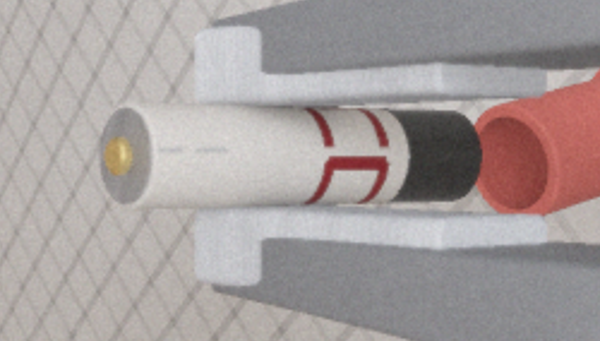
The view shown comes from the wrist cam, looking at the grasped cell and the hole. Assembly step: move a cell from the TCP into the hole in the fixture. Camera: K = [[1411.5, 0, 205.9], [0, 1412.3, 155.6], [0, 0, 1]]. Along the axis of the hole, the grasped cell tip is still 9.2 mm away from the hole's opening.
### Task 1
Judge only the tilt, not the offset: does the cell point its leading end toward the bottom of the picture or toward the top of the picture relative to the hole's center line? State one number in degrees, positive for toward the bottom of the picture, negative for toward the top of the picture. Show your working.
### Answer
Leading end at [451, 156]
30 mm back along its center line: [240, 156]
If it were straight, that would be at [247, 214]
The difference has a component of 58.3 px toward the top of the picture
At about 9.75 px/mm, that's 58.3 / 9.75 = 6.0 mm
Its back end leans asin(6.0 / 30) = 12° that way, so its leading end points toward the bottom of the picture
Answer: 12
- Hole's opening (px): [510, 163]
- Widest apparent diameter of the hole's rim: 95 px
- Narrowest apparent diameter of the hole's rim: 70 px
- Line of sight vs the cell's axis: 45 degrees
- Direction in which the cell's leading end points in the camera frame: [0.82, 0.00, 0.57]
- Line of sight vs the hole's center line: 43 degrees
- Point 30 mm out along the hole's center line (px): [321, 220]
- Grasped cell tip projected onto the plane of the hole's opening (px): [505, 140]
